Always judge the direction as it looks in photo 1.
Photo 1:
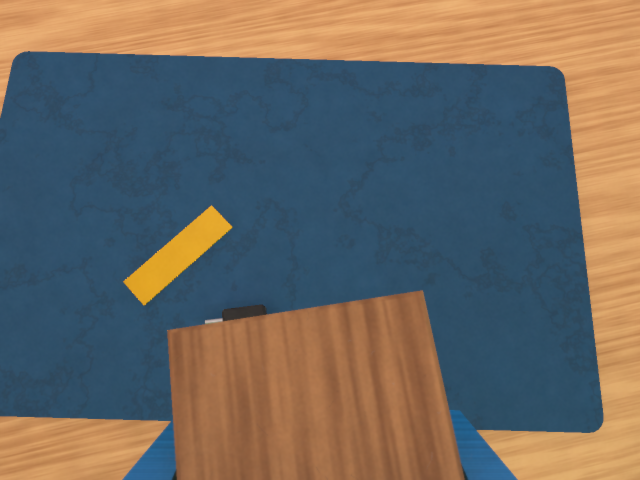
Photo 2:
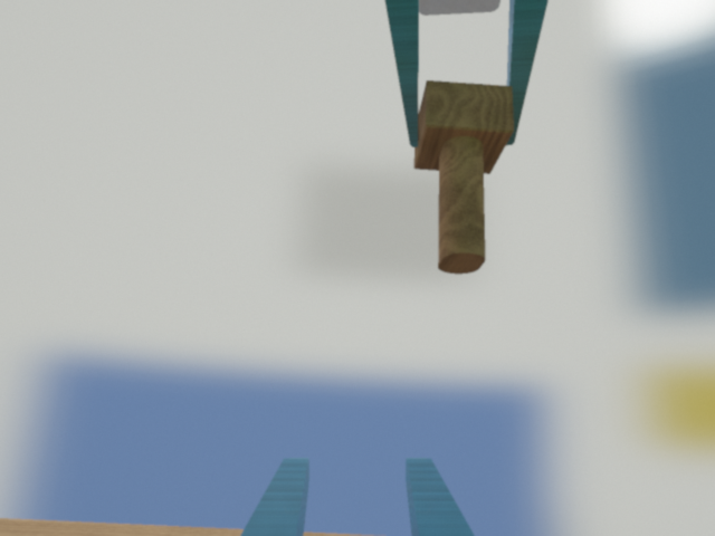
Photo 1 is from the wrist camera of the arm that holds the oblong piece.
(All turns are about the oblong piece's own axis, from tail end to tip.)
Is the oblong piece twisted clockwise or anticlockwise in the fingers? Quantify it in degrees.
9 degrees anticlockwise
